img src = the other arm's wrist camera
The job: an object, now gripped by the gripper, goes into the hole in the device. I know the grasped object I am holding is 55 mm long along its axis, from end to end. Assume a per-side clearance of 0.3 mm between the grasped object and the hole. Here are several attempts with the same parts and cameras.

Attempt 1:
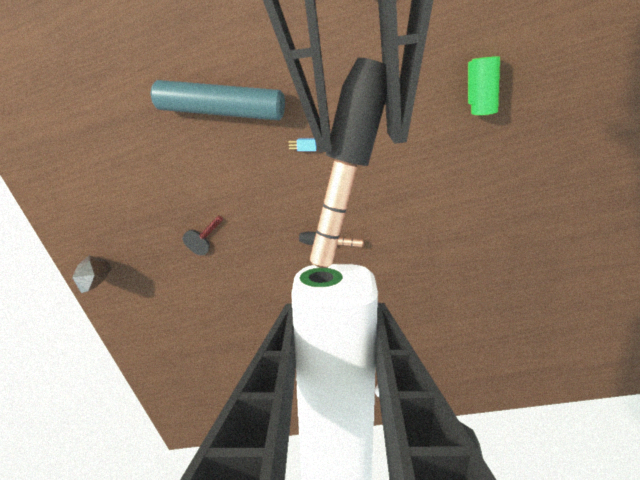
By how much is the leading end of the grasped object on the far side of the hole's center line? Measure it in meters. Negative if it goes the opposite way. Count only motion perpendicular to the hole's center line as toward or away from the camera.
0.0013
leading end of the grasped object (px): x=320, y=264
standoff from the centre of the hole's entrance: 0.0032 m

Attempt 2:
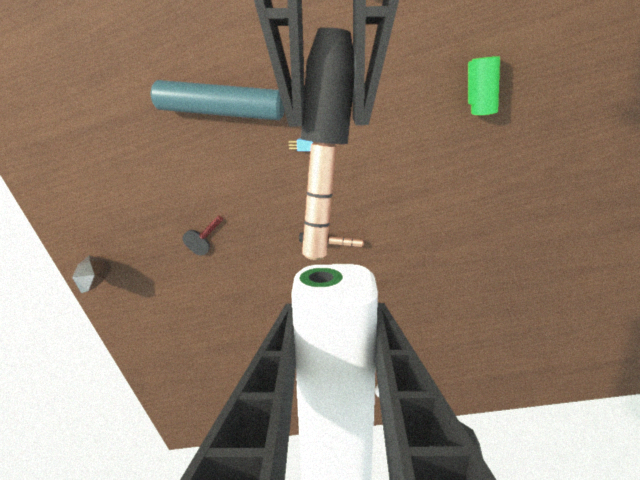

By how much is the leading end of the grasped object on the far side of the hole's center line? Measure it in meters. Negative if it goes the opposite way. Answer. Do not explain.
-0.0042
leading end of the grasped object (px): x=314, y=256
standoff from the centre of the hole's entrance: 0.0082 m

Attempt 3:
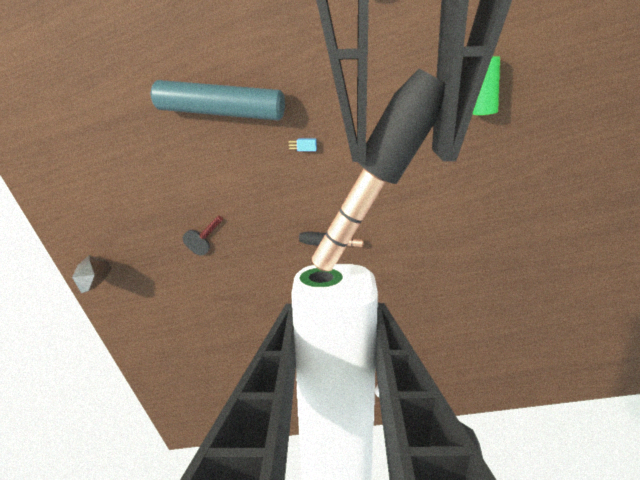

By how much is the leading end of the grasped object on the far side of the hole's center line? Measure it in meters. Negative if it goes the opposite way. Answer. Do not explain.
-0.0022
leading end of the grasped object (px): x=320, y=265
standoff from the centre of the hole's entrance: 0.0045 m

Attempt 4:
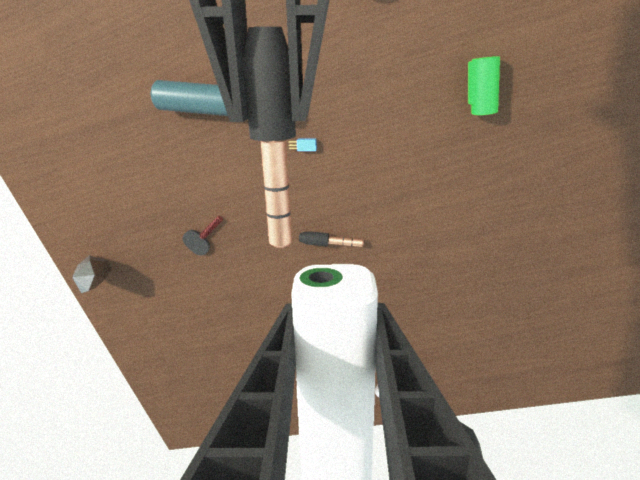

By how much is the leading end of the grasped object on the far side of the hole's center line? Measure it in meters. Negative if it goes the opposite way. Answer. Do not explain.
0.0042
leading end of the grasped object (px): x=280, y=244
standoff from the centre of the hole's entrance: 0.0088 m

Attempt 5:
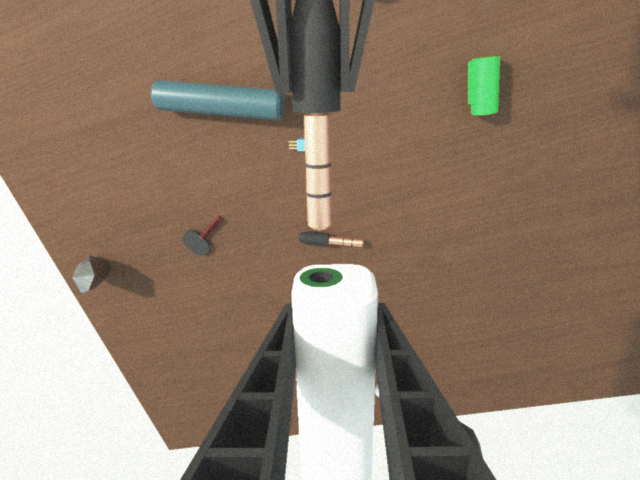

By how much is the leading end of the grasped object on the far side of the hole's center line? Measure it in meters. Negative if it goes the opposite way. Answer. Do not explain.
0.0000
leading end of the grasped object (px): x=319, y=227
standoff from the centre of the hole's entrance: 0.0149 m

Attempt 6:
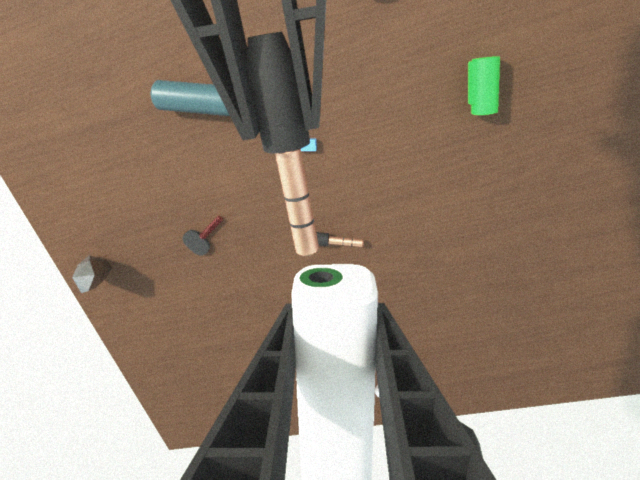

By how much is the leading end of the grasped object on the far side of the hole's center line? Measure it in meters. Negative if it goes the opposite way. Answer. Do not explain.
0.0006
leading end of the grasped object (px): x=307, y=251
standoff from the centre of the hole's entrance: 0.0076 m

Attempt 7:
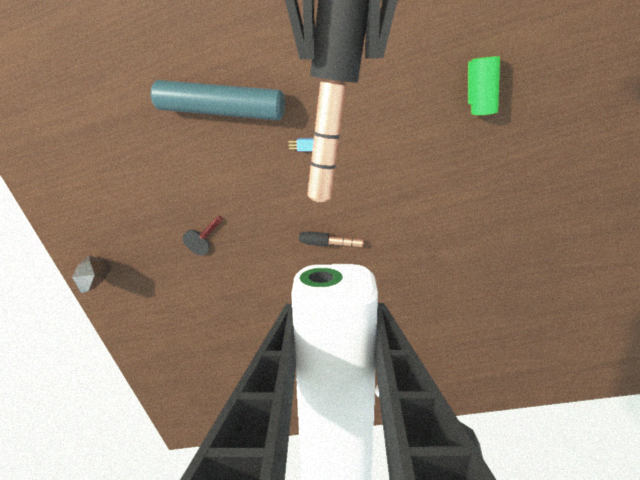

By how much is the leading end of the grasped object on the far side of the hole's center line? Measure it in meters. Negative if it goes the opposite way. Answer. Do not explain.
0.0015
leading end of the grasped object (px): x=319, y=199
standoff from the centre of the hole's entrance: 0.0222 m

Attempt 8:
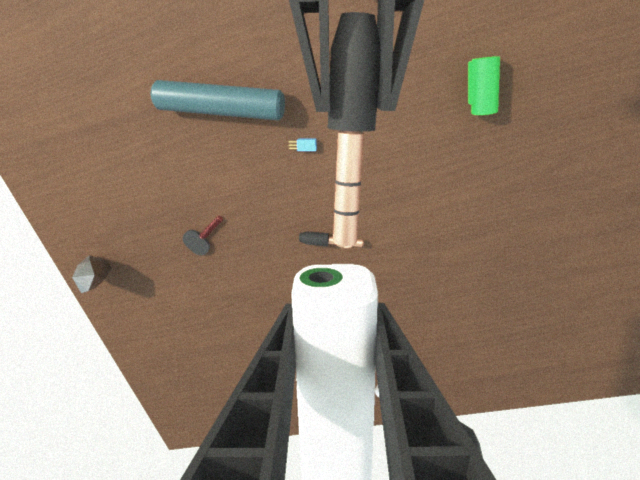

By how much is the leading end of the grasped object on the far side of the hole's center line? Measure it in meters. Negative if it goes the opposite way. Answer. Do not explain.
-0.0024
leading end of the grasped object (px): x=344, y=244
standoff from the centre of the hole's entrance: 0.0108 m
